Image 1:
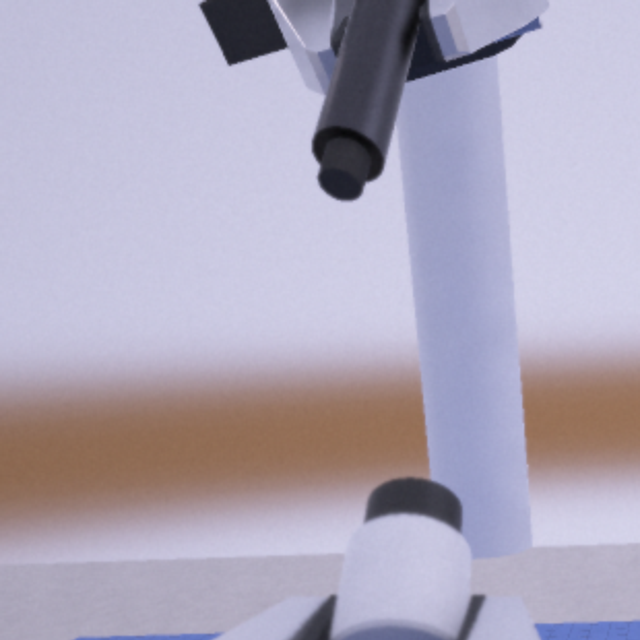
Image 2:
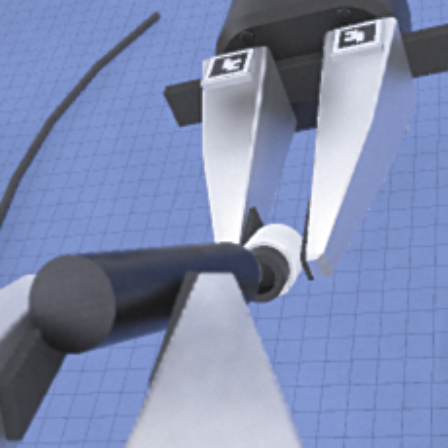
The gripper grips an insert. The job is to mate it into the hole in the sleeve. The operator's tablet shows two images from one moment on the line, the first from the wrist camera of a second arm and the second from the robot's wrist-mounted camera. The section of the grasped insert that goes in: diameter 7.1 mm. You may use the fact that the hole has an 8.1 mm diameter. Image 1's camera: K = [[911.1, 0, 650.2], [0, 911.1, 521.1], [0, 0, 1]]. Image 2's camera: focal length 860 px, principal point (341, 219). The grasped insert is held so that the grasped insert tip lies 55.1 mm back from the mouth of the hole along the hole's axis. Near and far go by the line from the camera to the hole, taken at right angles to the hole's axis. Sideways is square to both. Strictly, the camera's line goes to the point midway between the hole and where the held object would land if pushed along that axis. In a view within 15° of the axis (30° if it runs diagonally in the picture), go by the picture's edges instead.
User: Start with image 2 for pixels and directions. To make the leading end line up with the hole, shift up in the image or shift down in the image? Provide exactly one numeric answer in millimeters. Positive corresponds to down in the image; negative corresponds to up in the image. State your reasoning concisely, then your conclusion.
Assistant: Leading end at (243, 273), hole at (258, 278)
Gap along the axis ≈ 55.1 mm
Pushed straight in, it lands at (299, 203)
Its miss has a component of 76.7 px up in the image
Scale that way ≈ 4.11 px/mm
Offset = 76.7 / 4.11 = 18.7 mm
=> 18.7
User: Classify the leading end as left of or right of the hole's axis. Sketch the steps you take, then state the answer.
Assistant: Leading end at (243, 273), hole at (258, 278)
Gap along the axis ≈ 55.1 mm
Pushed straight in, it lands at (299, 203)
Its miss has a component of 42.5 px right
Scale that way ≈ 4.19 px/mm
Offset = 42.5 / 4.19 = 10.1 mm
=> Right
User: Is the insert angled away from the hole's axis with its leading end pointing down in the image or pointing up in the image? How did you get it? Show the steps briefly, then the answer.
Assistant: Leading end at (243, 273)
30 mm back along its center line: (156, 289)
If it were straight, that would be at (191, 339)
The difference has a component of 45.2 px up in the image
At about 6.95 px/mm, that's 45.2 / 6.95 = 6.5 mm
Its tail end leans asin(6.5 / 30) = 13° that way, so its leading end points down in the image
=> Down
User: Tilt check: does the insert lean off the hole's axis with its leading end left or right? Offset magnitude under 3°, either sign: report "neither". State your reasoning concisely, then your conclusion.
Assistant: Leading end at (243, 273)
30 mm back along its center line: (156, 289)
If it were straight, that would be at (191, 339)
The difference has a component of 36.0 px left
At about 7.12 px/mm, that's 36.0 / 7.12 = 5.1 mm
Its tail end leans asin(5.1 / 30) = 10° that way, so its leading end points right
=> Right
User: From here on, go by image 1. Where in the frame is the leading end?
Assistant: (340, 185)
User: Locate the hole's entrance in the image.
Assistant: (415, 507)
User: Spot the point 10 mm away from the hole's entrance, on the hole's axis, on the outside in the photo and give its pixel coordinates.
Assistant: (421, 454)
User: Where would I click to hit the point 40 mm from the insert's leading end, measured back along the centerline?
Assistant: (384, 22)
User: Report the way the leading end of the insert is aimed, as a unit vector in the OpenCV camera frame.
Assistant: [-0.05, 0.89, -0.45]
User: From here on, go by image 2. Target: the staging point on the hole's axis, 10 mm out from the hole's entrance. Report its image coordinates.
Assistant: (248, 292)
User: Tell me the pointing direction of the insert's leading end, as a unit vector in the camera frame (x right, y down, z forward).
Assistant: [0.29, -0.01, 0.96]
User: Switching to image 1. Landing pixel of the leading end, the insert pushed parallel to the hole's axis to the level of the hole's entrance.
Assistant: (273, 422)
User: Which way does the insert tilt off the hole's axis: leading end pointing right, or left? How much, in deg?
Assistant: Left, 2°
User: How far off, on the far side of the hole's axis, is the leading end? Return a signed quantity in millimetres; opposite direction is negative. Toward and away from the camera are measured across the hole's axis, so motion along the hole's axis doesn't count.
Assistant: -10.4
